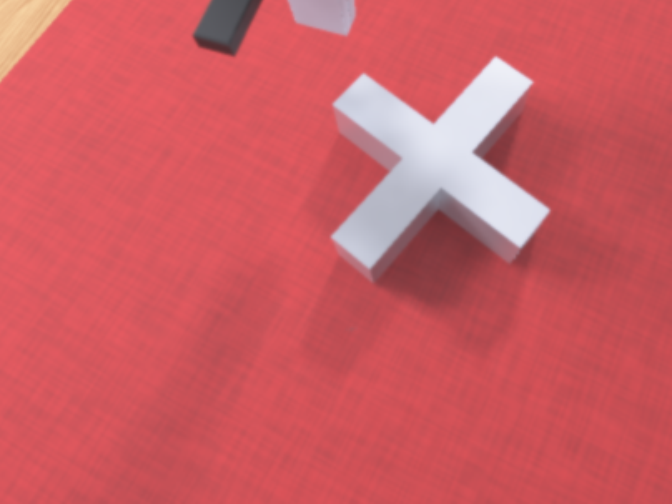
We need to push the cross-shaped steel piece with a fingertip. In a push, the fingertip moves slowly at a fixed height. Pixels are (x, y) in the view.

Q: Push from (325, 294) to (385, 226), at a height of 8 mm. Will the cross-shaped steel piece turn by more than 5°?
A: No
